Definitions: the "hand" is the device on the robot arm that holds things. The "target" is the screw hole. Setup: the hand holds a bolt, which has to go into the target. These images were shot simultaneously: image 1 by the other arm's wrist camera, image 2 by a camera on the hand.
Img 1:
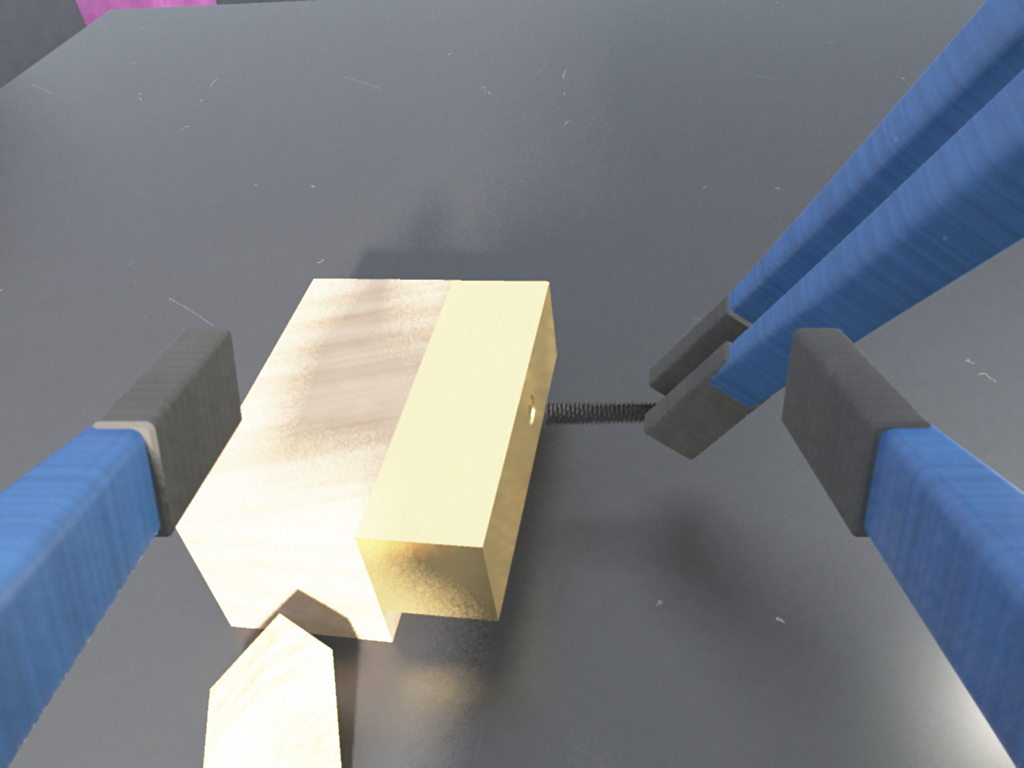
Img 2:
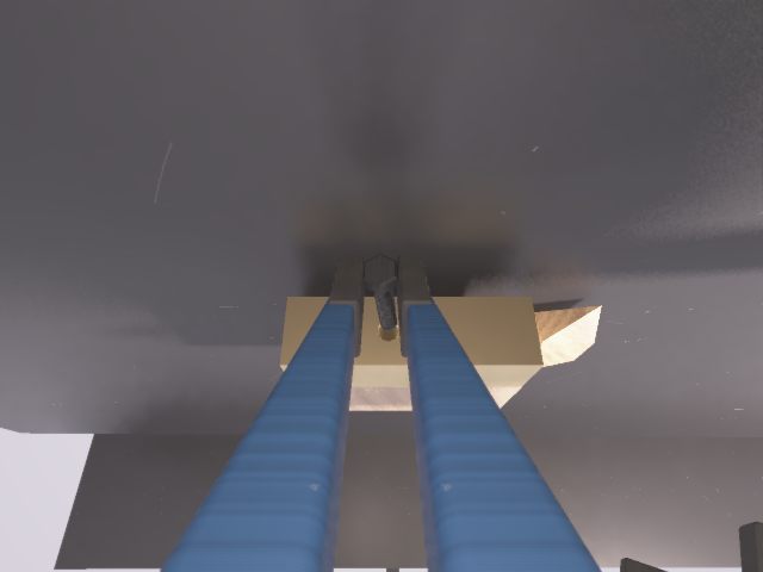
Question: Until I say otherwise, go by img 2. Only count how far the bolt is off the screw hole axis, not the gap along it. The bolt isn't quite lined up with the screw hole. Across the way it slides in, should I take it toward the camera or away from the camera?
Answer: toward
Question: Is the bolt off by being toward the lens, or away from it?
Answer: Away from the lens, 1.3 mm.
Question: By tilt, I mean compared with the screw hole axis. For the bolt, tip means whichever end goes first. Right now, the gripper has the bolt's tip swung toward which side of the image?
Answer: Right
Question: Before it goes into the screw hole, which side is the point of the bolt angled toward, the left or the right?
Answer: It's angled toward the right.
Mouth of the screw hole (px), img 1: (531, 409)
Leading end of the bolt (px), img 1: (546, 414)
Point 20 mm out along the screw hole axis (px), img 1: (611, 413)
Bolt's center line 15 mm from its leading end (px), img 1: (606, 413)
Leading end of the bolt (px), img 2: (388, 323)
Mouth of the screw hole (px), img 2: (388, 331)
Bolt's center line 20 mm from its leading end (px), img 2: (384, 297)
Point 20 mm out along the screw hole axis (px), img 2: (389, 306)
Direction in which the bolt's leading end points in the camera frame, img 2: [0.08, 0.48, 0.88]
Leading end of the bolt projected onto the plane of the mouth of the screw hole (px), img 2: (388, 327)
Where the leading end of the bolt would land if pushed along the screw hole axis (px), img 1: (531, 413)
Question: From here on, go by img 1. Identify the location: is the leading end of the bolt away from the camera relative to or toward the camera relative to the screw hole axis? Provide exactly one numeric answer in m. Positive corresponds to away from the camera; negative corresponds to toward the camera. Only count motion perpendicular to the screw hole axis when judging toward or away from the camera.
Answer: 0.0009
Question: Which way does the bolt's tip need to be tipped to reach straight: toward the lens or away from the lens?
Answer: Away from the lens, by 3°.
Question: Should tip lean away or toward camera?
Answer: away
